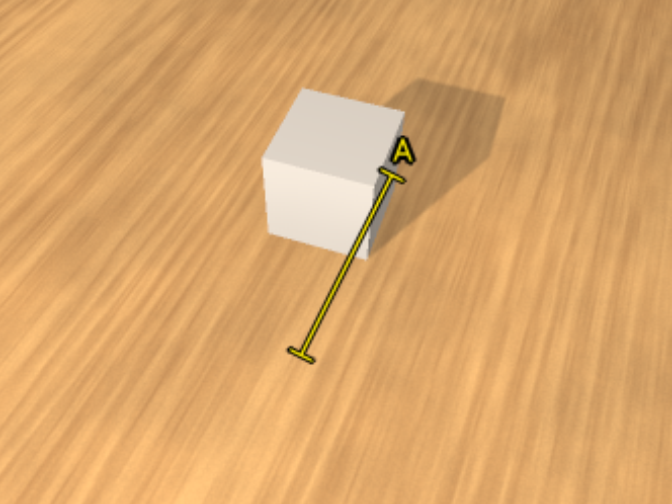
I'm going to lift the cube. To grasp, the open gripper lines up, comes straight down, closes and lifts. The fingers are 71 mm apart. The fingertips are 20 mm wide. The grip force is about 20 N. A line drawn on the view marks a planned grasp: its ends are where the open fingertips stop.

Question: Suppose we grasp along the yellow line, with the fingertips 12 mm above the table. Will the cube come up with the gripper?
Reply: No
